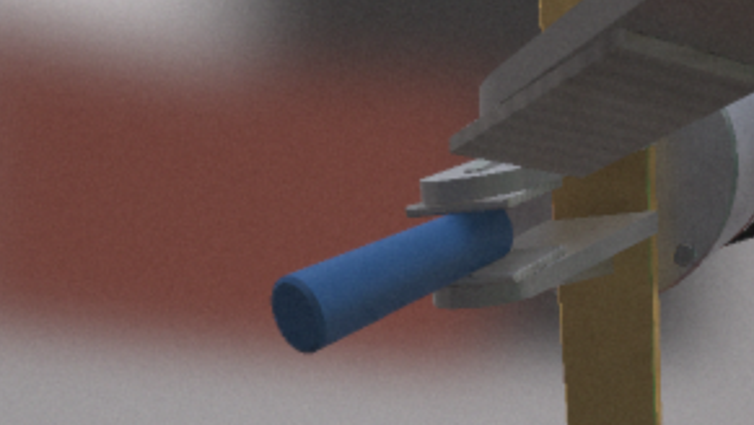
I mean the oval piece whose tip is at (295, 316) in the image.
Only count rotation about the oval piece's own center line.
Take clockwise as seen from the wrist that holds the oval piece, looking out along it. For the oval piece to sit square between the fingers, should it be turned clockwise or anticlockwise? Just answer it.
Anticlockwise
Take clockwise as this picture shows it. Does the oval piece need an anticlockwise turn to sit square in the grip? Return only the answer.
No
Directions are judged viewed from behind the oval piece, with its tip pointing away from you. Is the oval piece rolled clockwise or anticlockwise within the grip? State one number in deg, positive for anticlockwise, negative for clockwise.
-15.5
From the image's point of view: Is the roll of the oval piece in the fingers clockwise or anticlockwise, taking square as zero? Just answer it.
Anticlockwise
